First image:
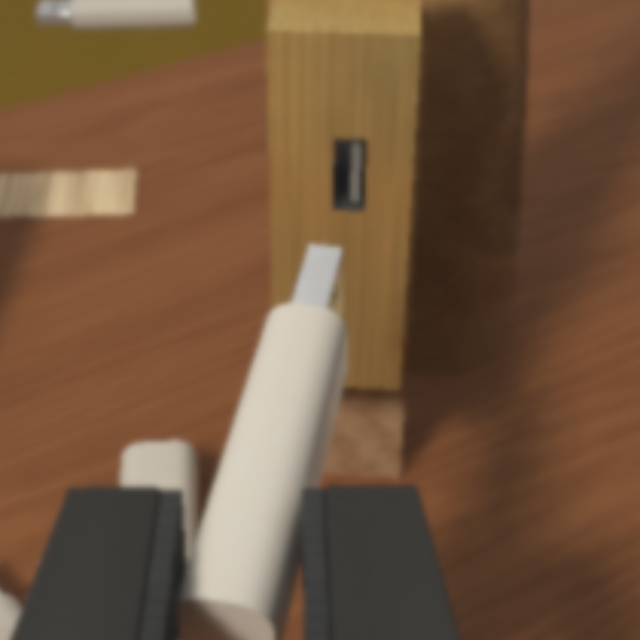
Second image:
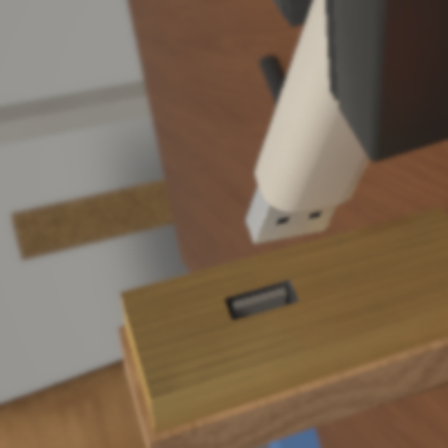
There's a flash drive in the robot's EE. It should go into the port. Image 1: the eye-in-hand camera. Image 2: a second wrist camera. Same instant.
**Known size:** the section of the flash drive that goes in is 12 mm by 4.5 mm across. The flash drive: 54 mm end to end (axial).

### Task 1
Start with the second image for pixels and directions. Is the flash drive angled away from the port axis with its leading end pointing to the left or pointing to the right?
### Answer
left
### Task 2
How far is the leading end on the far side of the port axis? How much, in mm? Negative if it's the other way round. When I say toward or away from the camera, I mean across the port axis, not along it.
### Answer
-1
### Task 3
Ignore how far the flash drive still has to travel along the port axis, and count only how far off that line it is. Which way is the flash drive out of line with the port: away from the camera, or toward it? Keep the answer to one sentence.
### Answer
It is out of line toward the camera.
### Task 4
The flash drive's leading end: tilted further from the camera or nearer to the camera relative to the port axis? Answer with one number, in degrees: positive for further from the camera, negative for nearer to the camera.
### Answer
3.4
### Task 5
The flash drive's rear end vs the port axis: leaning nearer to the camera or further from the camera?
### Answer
nearer
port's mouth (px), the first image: (349, 175)
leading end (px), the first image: (326, 278)
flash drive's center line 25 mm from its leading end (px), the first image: (286, 421)
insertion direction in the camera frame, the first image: [0.08, -0.55, 0.83]
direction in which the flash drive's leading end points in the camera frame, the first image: [0.20, -0.65, 0.74]
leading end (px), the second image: (285, 225)
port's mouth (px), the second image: (261, 299)
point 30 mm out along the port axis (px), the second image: (269, 193)
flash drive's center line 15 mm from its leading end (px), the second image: (309, 169)
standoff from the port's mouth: 23 mm
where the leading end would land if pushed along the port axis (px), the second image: (278, 304)
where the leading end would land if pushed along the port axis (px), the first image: (336, 188)
